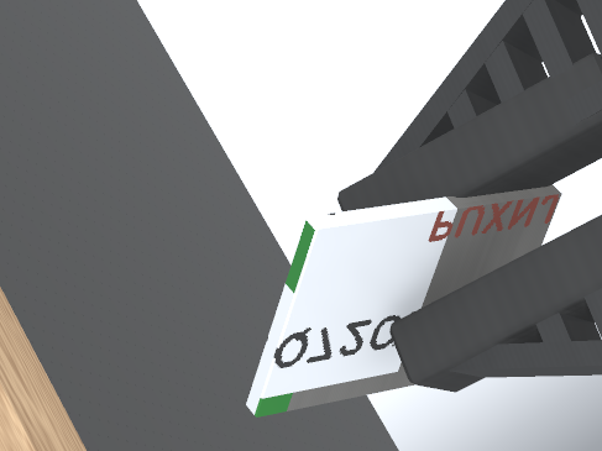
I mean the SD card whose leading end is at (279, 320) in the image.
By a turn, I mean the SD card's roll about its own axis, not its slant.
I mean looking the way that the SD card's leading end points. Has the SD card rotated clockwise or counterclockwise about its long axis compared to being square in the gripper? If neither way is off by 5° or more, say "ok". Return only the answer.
clockwise
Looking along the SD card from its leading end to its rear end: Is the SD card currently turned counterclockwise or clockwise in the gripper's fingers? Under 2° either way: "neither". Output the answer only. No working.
counterclockwise
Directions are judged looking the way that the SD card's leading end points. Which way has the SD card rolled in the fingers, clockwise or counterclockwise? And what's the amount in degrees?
clockwise, 27°
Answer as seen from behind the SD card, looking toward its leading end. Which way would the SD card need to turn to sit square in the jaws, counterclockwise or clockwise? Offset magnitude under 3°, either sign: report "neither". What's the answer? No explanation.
counterclockwise
